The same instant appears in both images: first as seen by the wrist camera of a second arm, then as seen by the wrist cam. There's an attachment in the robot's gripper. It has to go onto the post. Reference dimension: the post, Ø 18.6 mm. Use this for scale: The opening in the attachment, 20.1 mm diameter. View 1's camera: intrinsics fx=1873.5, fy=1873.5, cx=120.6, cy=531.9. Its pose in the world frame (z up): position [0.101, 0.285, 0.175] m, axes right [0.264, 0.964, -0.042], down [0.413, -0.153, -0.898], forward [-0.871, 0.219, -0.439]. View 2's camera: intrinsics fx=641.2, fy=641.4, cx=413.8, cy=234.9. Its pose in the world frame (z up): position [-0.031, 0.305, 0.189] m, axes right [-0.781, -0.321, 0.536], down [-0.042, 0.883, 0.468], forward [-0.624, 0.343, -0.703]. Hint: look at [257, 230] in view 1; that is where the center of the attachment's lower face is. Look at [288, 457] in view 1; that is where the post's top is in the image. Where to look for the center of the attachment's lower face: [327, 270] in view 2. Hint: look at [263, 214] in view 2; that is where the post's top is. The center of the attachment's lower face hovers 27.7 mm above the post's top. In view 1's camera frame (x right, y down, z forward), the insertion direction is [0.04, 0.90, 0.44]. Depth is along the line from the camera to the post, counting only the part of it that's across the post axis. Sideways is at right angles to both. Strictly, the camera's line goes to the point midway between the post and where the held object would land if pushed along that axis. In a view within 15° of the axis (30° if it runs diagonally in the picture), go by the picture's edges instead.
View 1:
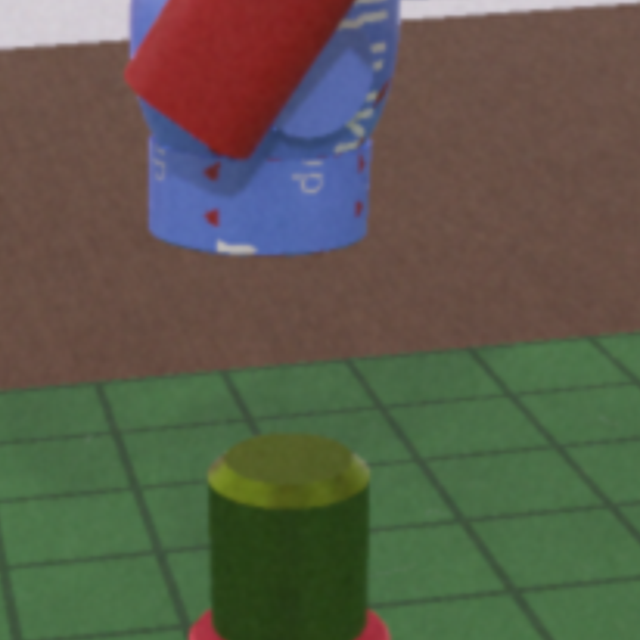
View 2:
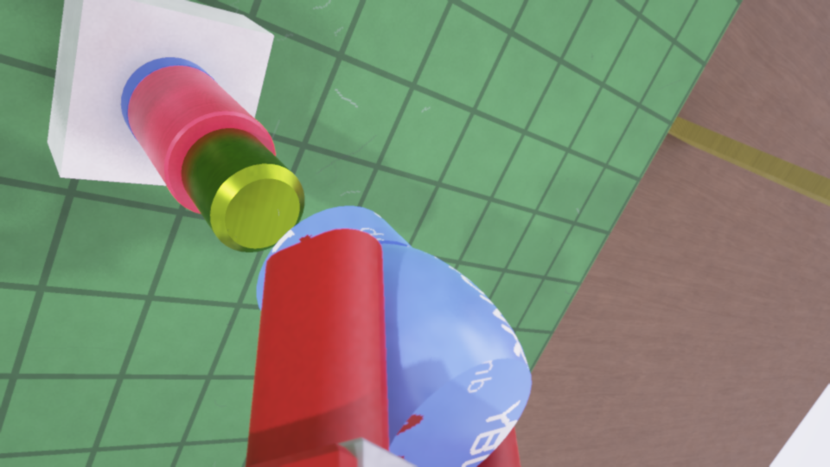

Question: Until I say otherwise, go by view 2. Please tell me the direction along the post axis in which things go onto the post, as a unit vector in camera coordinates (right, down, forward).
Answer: [-0.54, -0.47, 0.70]

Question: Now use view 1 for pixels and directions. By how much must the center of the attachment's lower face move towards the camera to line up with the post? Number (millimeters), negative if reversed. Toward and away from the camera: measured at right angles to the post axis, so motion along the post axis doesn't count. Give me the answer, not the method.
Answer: -2.7

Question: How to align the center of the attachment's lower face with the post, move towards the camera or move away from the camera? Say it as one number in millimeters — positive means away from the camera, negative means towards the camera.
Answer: 2.7

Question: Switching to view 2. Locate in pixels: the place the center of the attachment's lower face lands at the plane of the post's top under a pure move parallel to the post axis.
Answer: [261, 194]

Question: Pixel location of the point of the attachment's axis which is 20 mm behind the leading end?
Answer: [397, 355]

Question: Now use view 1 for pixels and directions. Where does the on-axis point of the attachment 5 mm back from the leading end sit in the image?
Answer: [258, 183]

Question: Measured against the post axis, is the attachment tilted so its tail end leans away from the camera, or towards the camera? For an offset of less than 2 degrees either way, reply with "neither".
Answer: away

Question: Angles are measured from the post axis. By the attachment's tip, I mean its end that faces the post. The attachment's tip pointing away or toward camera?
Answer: toward

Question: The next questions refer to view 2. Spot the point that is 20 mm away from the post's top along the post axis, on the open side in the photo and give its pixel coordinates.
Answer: [308, 268]

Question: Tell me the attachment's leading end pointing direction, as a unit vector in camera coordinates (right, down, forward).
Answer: [-0.55, -0.52, 0.65]

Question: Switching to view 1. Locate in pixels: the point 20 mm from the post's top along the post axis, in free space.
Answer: [287, 290]

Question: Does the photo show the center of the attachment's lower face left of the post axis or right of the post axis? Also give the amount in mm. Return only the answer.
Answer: 3.3 mm left

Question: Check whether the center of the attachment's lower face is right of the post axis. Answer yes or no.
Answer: no

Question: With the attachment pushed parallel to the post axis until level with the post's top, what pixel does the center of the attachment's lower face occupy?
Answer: [259, 467]
